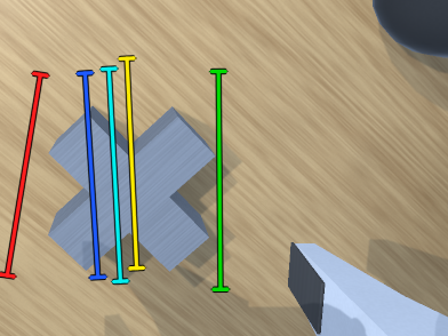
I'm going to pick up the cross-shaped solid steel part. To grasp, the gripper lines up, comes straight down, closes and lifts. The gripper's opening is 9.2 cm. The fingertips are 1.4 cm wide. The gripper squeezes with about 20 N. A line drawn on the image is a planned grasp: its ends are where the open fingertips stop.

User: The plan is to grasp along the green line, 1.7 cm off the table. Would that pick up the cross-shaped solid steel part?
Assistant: No
